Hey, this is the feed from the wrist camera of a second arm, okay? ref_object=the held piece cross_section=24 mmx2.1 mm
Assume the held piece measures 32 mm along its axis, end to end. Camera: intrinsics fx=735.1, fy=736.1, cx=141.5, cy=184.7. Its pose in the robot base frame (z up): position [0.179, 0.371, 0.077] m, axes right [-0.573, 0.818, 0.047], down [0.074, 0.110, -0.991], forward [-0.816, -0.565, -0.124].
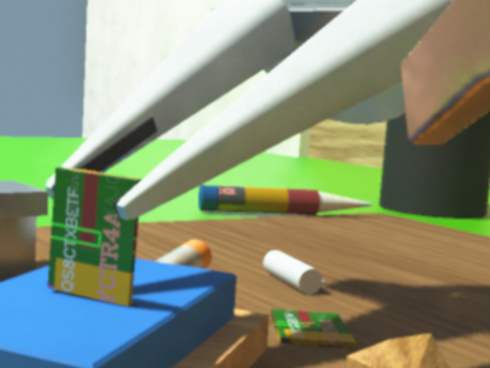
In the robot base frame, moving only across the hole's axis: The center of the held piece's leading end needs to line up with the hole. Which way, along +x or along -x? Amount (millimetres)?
1.5 mm -x

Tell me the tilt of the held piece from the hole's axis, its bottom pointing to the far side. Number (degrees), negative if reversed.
1

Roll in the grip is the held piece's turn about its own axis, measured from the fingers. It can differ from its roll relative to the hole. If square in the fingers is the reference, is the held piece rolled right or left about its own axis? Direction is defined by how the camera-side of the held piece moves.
Right

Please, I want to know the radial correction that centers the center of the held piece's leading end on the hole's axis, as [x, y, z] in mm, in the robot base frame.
[-1.5, 1.1, 0.0]

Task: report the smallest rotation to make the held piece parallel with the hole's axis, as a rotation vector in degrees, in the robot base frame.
[2, 0, 0]

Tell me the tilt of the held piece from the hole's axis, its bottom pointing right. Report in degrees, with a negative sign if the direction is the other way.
-2

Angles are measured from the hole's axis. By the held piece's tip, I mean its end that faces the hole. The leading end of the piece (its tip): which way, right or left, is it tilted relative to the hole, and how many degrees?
Left, 2°

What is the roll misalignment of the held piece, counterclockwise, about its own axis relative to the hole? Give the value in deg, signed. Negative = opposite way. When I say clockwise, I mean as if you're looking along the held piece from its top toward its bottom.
-2

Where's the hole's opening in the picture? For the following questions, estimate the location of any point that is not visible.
(95, 298)

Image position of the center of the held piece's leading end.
(88, 296)

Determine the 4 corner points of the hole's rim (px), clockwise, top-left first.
(51, 292), (57, 289), (141, 304), (136, 307)

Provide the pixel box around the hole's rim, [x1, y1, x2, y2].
[51, 289, 141, 307]

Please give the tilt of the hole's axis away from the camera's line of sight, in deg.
74

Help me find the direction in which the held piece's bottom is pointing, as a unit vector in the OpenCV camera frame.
[-0.08, 0.99, 0.14]

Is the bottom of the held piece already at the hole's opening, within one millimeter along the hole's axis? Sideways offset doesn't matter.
Yes

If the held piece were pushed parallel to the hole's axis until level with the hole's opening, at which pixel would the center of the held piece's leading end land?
(88, 298)
